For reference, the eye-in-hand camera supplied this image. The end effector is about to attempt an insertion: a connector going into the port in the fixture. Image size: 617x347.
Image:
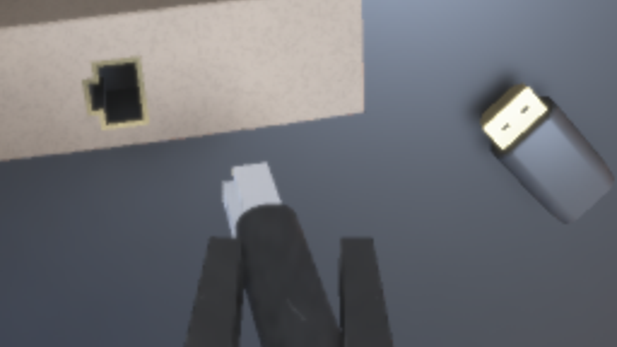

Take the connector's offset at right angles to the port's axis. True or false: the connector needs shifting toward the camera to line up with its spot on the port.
True
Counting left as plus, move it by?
20.9 mm
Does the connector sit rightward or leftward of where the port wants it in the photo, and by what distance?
Rightward, 20.9 mm
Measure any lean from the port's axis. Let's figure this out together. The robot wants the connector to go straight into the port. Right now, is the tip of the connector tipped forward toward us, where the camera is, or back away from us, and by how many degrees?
Forward toward us, 6 degrees.
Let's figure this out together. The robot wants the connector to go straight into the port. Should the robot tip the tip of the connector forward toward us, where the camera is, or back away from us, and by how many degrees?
Back away from us, 6 degrees.
